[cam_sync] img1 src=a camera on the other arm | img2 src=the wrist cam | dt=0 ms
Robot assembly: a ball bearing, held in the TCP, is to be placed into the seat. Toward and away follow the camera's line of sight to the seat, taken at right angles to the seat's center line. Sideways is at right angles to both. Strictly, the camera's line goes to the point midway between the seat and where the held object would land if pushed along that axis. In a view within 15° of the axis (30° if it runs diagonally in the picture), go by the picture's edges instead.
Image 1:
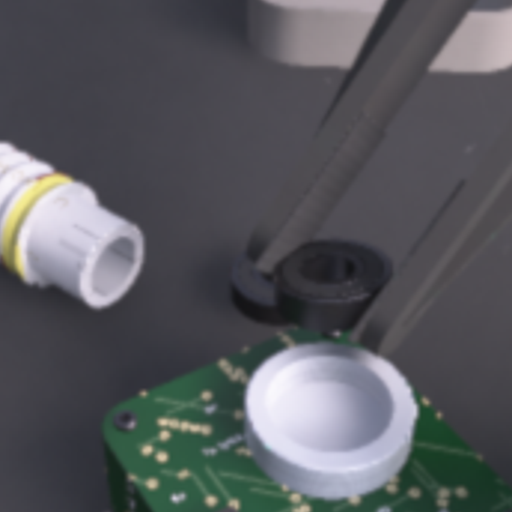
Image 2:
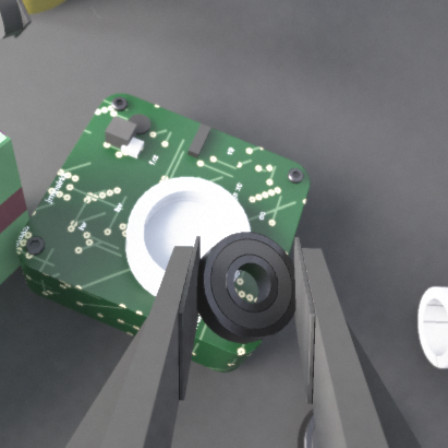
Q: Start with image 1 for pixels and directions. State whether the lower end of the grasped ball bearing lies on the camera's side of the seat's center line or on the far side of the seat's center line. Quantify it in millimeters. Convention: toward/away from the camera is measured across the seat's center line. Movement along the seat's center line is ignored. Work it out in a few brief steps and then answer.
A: Image 1: leading end at (334, 299), seat at (330, 402)
Image 2: leading end at (240, 289), seat at (190, 232)
Let g be the gap along the axis, d the offset away from image 1's camera, and s the offset to the right in image 1
s ≈ -1.2 mm
In image 1 it looks 21.5 mm out along the axis: 0.67 g + 0.74 d = 21.5
In image 2 it looks -9.4 mm out along the axis: 0.4 g - 0.63 d - 0.66 s = -9.4
Solving: g = 8.4 mm, d = 21.5 mm
Final answer: Far side, 21.5 mm

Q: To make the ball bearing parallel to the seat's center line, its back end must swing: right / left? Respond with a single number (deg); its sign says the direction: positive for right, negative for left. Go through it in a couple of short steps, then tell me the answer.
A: Leading end at (334, 299)
10 mm back along its center line: (332, 257)
If it were straight, that would be at (337, 262)
The difference has a component of 5.6 px left
At about 4.89 px/mm, that's 5.6 / 4.89 = 1.1 mm
Its back end leans asin(1.1 / 10) = 6° that way, so its leading end points right
Final answer: 6

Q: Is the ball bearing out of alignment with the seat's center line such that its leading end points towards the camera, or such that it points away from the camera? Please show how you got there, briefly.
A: If it were straight, the ball bearing would be seen about 47° from end-on
It's seen about 57° from end-on
Its back end leans 57 - 47 = 10° away from the camera, so its leading end points towards the camera
Final answer: Towards
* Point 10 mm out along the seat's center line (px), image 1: (333, 367)
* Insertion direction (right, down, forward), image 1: [-0.02, 0.74, 0.67]
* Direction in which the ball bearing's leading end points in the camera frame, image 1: [0.07, 0.85, 0.53]
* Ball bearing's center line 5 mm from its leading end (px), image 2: (248, 285)
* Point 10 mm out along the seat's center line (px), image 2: (195, 217)
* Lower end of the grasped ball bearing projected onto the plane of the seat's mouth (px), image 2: (234, 299)
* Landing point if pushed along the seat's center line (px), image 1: (331, 327)

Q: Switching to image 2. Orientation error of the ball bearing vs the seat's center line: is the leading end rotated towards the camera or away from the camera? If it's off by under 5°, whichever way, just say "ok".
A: ok

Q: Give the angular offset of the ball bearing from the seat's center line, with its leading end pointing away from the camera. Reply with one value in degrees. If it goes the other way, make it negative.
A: 0
